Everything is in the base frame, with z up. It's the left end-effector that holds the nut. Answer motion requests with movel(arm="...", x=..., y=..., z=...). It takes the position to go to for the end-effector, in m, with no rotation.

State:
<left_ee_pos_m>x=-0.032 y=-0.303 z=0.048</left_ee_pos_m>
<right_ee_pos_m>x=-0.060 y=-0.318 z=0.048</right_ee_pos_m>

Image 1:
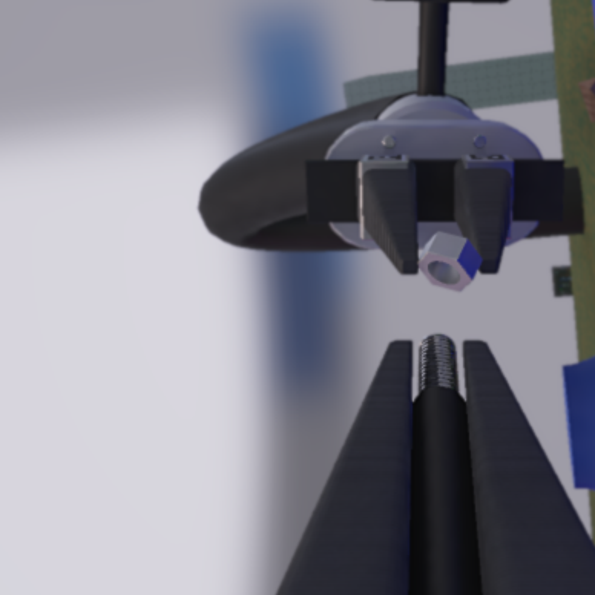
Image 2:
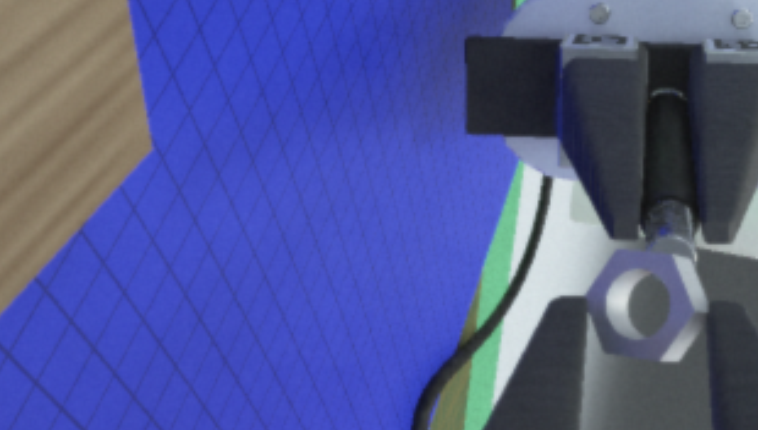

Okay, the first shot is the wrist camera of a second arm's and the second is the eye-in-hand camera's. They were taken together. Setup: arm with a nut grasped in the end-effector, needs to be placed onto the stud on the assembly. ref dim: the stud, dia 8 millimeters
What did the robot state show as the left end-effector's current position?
x=-0.032 y=-0.303 z=0.048
